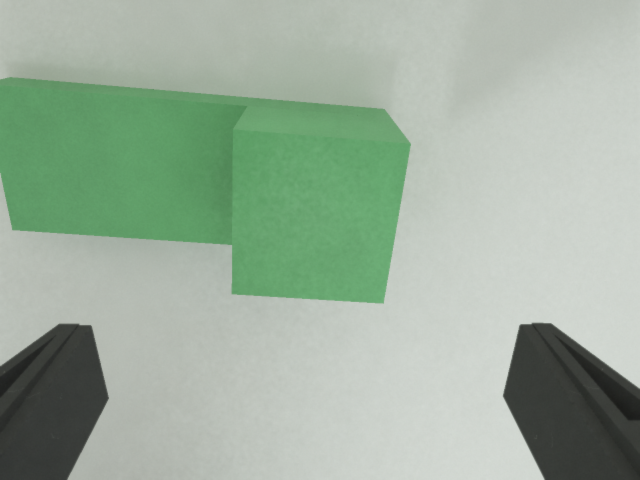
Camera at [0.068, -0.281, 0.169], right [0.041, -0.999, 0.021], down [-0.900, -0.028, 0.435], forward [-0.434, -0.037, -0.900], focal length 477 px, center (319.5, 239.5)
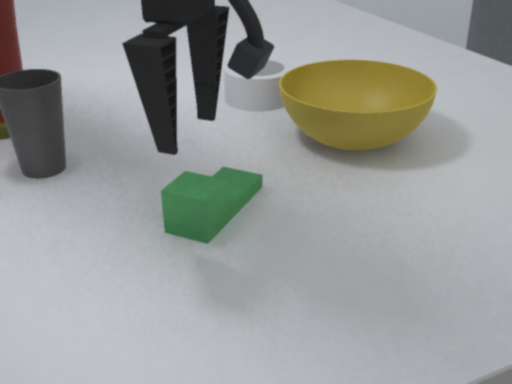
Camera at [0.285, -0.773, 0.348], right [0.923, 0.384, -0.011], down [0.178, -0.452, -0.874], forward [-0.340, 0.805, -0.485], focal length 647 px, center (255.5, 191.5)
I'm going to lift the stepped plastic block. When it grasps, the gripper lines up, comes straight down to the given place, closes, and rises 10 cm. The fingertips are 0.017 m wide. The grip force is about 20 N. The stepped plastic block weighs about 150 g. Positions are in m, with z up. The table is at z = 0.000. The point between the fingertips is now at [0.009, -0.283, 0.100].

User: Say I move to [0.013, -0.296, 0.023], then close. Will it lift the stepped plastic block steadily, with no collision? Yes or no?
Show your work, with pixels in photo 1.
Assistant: Open fingertips: [234, 197] and [463, 198]
Their height above the table: 0.023 m
Way in: clear.
The fingers overlap it by 0.025 m from their tips.
Width at the pads: 0.045 m
Once gripped, the pads press on it head-on.
Weight: about 150 g
Center of mass: [244, 182], 0.023 m horizontally from the middle of where it's gripped
The pads can hold that.
Answer: Yes

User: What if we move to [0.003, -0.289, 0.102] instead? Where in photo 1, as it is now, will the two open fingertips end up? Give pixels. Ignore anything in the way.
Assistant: [134, 396] and [537, 394]

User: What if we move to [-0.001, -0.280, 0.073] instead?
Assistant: [142, 319] and [448, 318]
